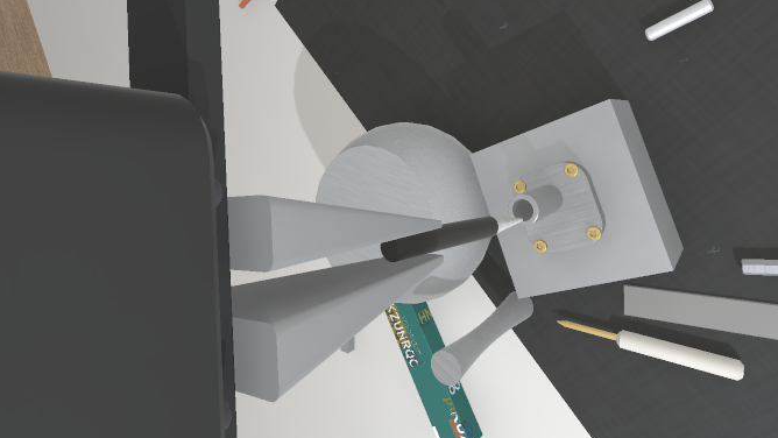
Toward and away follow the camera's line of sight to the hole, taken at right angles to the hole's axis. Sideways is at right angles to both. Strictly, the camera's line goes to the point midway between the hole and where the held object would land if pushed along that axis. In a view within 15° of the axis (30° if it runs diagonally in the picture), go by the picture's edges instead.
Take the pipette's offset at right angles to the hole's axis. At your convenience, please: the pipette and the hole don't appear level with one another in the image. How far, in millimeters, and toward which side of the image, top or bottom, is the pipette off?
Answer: Toward the bottom, 3.4 mm

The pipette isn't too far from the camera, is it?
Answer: No, it isn't.

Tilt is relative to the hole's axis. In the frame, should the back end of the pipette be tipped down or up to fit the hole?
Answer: down

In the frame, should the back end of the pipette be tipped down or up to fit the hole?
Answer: down
